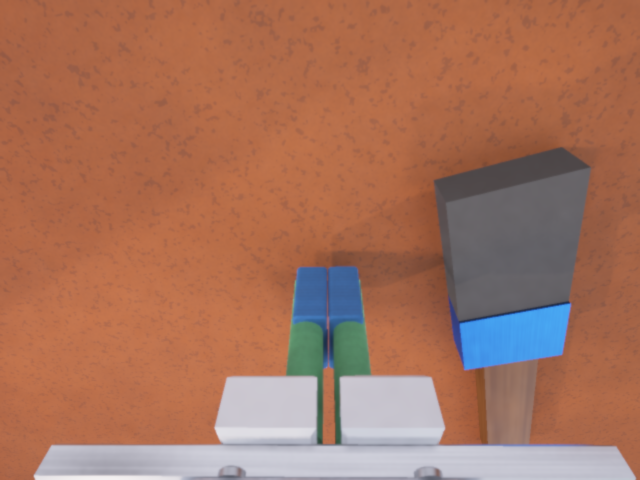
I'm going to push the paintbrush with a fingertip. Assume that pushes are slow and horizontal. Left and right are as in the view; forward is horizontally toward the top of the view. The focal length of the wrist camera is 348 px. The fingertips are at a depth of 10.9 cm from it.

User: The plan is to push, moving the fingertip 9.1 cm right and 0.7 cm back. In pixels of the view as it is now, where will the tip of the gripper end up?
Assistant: (608, 311)

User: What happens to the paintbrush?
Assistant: It slides, and turns clockwise by about 35° (seen from above).

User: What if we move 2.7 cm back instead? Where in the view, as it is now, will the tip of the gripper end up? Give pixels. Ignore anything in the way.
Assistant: (326, 345)

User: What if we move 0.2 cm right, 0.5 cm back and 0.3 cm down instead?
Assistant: (334, 298)

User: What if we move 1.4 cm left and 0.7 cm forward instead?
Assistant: (280, 275)

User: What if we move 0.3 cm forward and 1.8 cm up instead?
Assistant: (328, 333)
